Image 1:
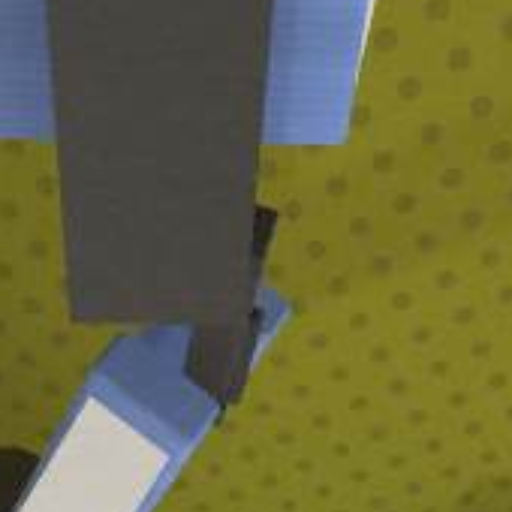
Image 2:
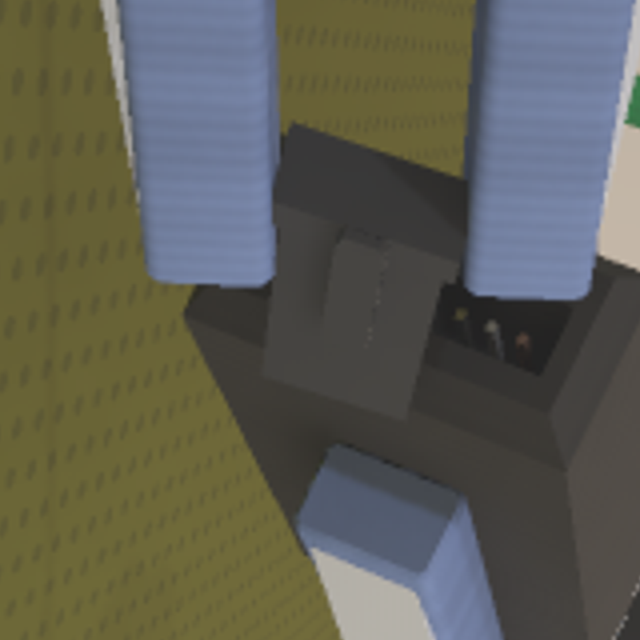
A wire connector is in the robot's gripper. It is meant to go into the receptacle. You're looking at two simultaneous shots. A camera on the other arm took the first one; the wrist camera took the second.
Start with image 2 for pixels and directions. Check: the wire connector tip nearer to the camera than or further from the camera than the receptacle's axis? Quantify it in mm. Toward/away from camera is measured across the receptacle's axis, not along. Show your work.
Image 2: tip at (341, 369), receptacle at (489, 314)
Image 1: tip at (248, 225), receptacle at (161, 265)
Let g be the gap along the axis, d the offset away from image 2's camera, and s the offset to the right in image 2
s ≈ -11.1 mm
In image 2 it looks -0.9 mm out along the axis: 0.52 g + 0.85 d + 0.07 s = -0.9
In image 1 it looks -3.7 mm out along the axis: 0.74 g - 0.44 d + 0.51 s = -3.7
Solving: g = 1.9 mm, d = -1.3 mm
Answer: Nearer, 1.3 mm
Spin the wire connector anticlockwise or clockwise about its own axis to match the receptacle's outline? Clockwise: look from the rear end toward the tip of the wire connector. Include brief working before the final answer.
Across its tip, its midline runs from (269, 347) to (412, 392)
Matched to the receptacle, that would run from (275, 332) to (406, 406)
So it's rolled about 13° anticlockwise
Answer: Clockwise
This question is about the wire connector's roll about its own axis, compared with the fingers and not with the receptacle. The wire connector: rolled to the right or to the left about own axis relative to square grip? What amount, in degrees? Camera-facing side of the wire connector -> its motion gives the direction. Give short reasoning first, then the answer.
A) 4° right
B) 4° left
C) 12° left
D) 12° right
Across its tip, its midline runs from (269, 347) to (412, 392)
Square in the fingers, that would run from (267, 361) to (414, 377)
So it's rolled about 12° to the left
Answer: C
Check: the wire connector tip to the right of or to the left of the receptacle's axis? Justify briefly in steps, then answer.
Tip at (341, 369), receptacle at (489, 314)
Gap along the axis ≈ 1.8 mm
Pushed straight in, it lands at (346, 383)
Its miss has a component of 156.1 px to the left
Scale that way ≈ 14.1 px/mm
Offset = 156.1 / 14.1 = 11.1 mm
Answer: Left
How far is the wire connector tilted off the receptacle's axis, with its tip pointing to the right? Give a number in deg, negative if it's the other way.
-18
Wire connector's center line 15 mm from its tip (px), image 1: (211, 365)
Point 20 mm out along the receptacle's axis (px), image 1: (159, 418)
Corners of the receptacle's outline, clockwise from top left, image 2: (438, 253), (574, 307), (540, 376), (405, 322)
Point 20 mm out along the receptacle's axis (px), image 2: (453, 124)
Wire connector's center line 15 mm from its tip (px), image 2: (369, 225)
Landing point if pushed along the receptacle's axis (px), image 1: (249, 209)
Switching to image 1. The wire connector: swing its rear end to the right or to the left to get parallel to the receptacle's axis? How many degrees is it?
Right, 11°
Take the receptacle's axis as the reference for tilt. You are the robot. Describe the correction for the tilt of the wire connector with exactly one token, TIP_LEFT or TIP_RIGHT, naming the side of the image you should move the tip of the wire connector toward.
TIP_LEFT
